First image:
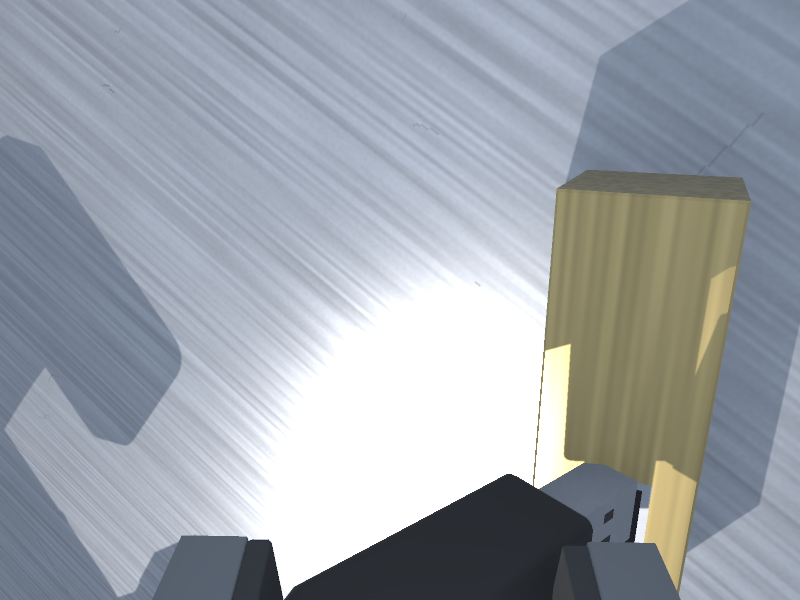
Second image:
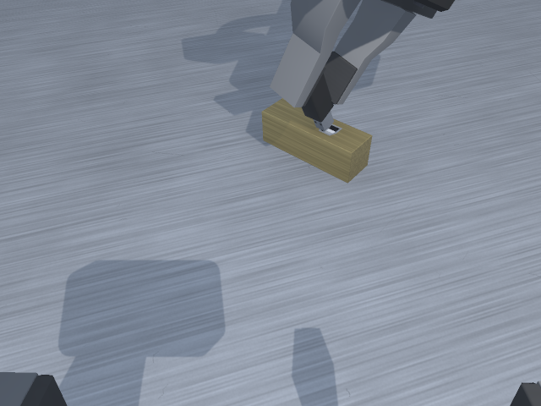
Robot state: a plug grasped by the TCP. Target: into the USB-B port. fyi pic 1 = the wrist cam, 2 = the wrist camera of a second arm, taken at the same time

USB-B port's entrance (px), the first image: (606, 510)
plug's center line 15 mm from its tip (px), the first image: (528, 547)

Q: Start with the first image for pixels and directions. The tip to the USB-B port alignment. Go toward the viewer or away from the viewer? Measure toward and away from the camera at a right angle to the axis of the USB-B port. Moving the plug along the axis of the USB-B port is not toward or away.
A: away

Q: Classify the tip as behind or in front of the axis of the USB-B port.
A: in front
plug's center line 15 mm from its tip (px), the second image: (318, 107)
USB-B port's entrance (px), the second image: (329, 129)
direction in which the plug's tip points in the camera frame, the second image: [0.31, 0.40, 0.86]
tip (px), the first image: (607, 494)

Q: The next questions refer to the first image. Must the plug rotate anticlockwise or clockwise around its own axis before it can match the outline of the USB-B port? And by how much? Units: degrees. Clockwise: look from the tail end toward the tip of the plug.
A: 0.0°
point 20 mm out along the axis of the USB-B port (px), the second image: (332, 95)
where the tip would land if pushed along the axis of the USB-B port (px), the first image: (609, 487)
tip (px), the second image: (324, 124)
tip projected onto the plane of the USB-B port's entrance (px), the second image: (324, 126)

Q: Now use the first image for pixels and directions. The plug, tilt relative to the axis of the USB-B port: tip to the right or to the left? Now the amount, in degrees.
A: 25.4° right

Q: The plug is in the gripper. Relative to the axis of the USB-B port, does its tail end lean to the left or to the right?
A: left
